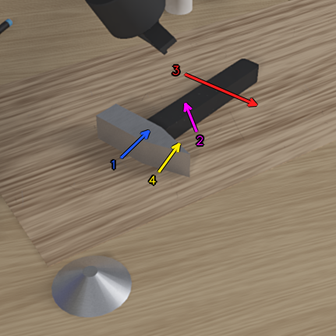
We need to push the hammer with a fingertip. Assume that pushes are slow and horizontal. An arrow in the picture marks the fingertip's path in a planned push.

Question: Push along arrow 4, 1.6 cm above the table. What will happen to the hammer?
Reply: It slides, and turns counterclockwise by about 25° (seen from above).
